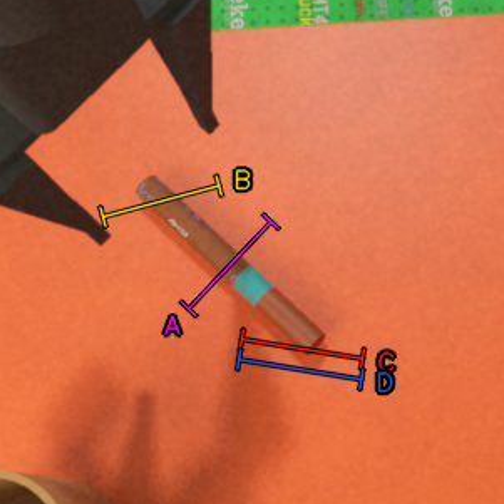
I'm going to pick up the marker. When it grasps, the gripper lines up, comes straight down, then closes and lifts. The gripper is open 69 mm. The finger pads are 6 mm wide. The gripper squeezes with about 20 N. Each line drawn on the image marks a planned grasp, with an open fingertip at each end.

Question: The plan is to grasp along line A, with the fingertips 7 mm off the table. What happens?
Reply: It's held firmly, and lifts cleanly.
